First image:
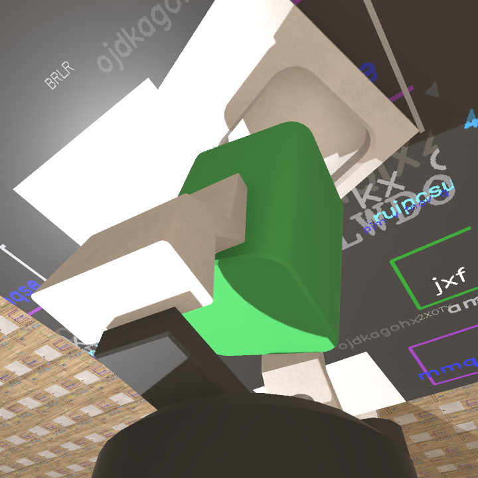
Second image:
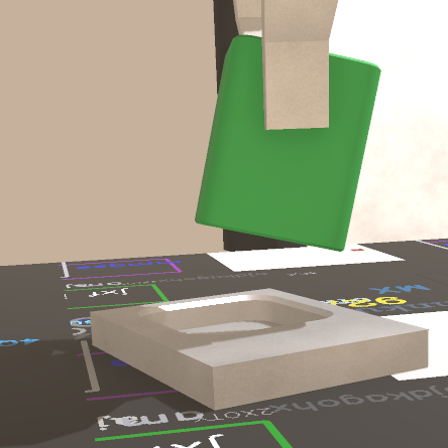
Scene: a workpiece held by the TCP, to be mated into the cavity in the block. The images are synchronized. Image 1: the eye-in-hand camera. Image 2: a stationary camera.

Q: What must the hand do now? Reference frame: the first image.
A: Swing the workpiece's tail end 11° right and 9° to the near side, pivoting on its leading end. Roll it 24° counterclockwise, as seen from its tail end. Shift the workpiece 13 mm right. Then guide it straight in.

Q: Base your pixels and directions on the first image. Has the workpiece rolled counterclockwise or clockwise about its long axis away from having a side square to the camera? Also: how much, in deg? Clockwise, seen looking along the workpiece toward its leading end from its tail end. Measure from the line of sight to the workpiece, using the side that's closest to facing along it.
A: 35° counterclockwise
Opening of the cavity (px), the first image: [294, 150]
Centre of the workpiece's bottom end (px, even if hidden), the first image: [269, 186]
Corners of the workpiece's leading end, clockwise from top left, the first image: [190, 157], [303, 116], [345, 214], [245, 235]
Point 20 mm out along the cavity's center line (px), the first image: [297, 169]
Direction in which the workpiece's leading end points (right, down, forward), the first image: [0.21, -0.73, 0.65]
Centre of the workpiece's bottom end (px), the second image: [265, 236]
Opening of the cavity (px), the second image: [233, 312]
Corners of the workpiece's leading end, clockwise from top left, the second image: [195, 223], [318, 247], [345, 252], [202, 224]
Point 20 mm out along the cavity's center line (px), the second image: [231, 261]
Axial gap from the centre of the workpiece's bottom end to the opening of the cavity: 29 mm
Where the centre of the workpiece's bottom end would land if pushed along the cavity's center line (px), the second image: [267, 312]
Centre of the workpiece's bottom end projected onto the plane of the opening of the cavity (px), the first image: [268, 157]
